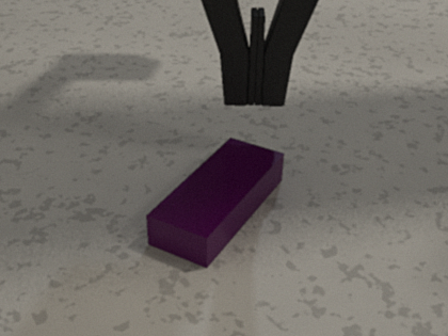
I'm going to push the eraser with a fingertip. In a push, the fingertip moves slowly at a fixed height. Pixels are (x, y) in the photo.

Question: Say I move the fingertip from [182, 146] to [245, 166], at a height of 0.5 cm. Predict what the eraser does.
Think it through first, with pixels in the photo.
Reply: In the photo, it goes mostly right.
The center of mass is at [219, 196].
The push's line passes above the center of mass.
Pushing right, above the center of mass, turns it clockwise.
Answer: It slides, and turns clockwise by about 30° (seen from above).
